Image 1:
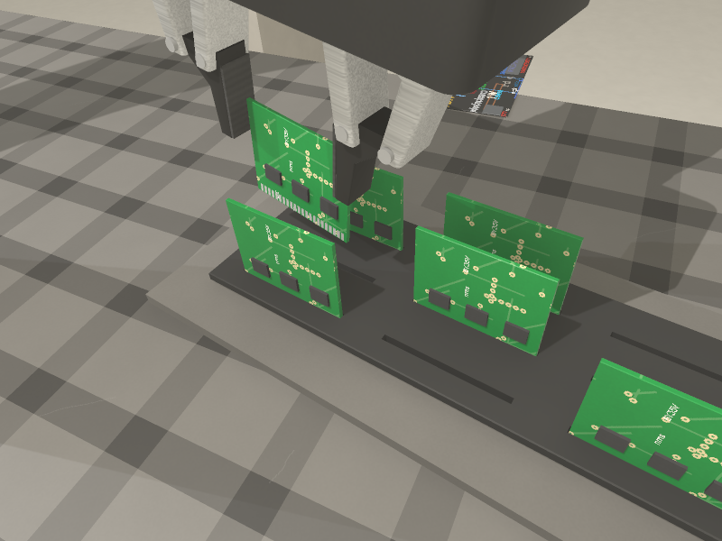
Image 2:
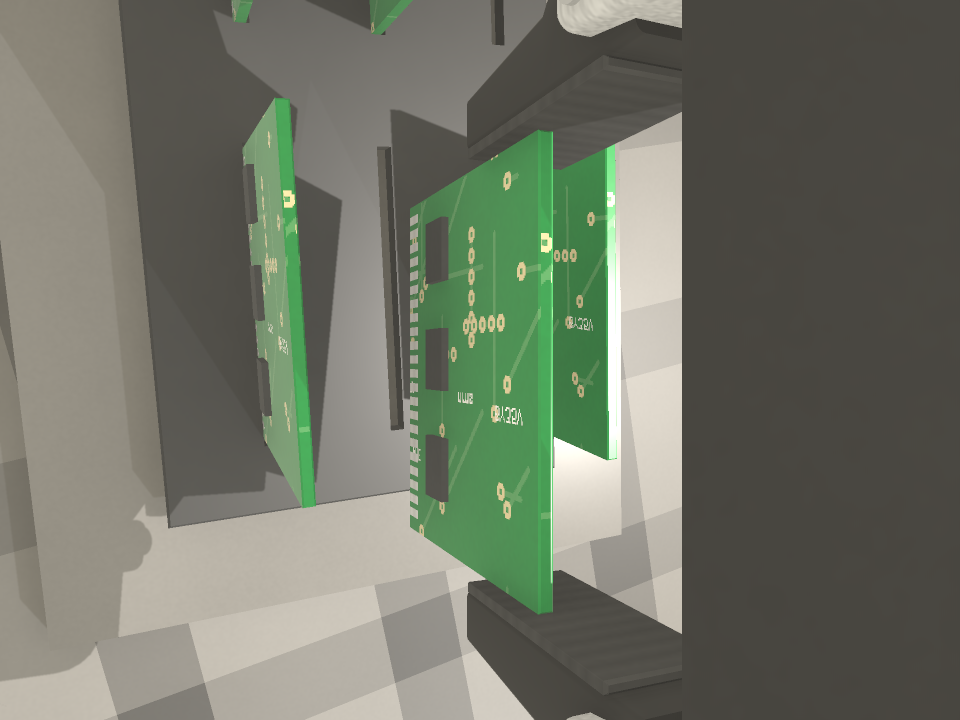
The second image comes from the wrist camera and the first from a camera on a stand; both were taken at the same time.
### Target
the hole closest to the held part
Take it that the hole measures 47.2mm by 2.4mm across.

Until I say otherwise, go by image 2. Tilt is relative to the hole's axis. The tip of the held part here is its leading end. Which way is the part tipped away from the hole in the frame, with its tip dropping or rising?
dropping
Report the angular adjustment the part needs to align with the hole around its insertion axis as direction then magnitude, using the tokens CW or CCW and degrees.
CCW 4.8
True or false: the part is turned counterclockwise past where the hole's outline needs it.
False
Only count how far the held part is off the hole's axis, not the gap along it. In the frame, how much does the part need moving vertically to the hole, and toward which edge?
10.5 mm, toward the top edge
